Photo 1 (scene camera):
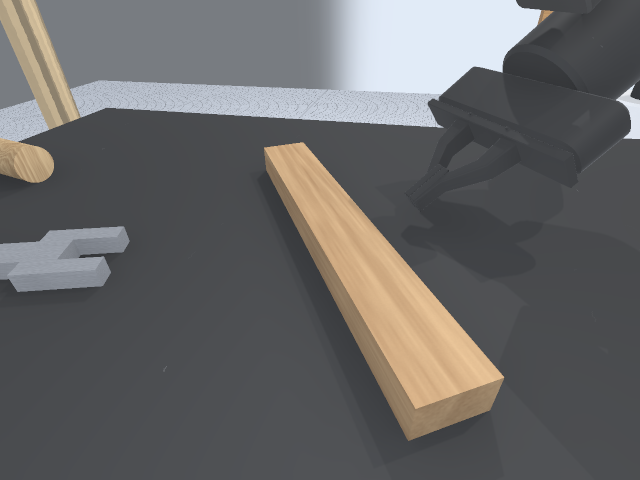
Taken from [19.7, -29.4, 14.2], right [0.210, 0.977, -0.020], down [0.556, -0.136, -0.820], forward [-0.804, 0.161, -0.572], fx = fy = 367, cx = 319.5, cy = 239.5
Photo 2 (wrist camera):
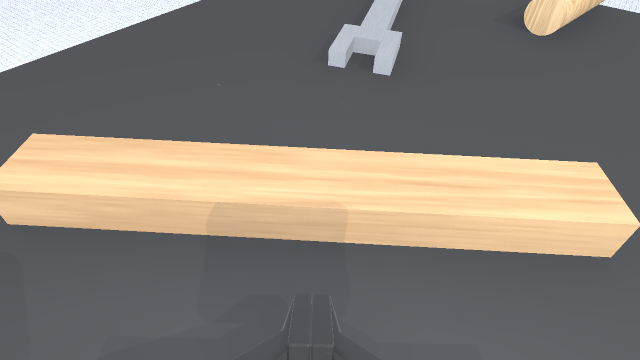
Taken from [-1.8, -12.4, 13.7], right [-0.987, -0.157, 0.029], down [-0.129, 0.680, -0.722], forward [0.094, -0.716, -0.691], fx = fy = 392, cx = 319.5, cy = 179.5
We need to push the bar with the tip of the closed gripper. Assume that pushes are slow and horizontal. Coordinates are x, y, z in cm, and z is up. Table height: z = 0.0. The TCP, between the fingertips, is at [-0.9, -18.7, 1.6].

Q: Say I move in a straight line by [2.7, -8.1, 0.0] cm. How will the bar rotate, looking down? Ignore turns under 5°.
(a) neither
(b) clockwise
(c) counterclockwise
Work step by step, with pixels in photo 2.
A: The push goes from [311, 313] to [285, 150].
In photo 2, it goes mostly up.
The center of mass is at [309, 192]. Projected to the push's height, it's at [309, 184].
The push's line passes left of the center of mass.
Pushing up, left of the center of mass, turns it clockwise.
Answer: b

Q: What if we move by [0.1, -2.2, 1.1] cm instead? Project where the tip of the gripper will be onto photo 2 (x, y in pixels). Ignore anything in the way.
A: [319, 238]
